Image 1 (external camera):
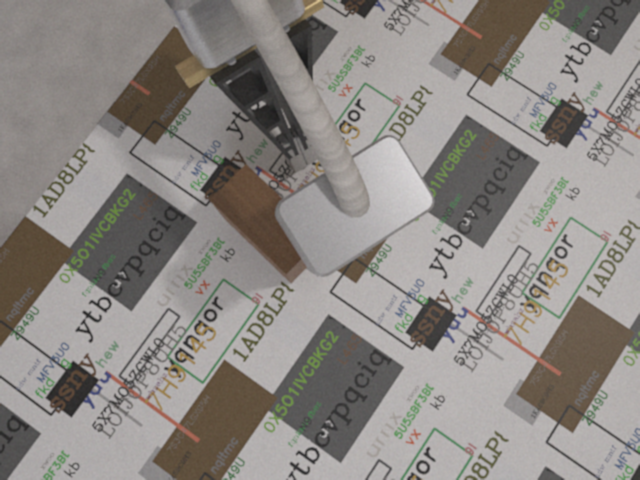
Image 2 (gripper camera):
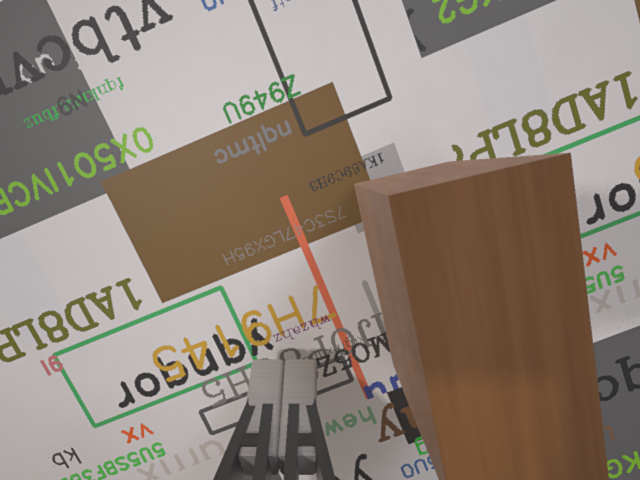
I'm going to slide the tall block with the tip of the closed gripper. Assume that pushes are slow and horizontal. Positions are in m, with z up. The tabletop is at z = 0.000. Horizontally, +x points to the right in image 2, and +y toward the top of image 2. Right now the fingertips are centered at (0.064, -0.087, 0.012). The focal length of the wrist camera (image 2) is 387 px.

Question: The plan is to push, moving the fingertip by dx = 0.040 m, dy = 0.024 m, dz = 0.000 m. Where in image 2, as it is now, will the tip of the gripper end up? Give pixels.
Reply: (413, 299)

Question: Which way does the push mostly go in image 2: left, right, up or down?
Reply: right

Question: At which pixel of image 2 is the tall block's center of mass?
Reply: (450, 296)

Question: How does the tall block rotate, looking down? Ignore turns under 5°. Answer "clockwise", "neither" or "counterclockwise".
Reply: counterclockwise

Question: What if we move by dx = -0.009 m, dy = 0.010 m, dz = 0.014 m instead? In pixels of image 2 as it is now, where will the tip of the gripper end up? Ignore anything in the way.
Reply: (250, 363)

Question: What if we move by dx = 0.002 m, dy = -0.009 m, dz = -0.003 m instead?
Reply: (293, 390)
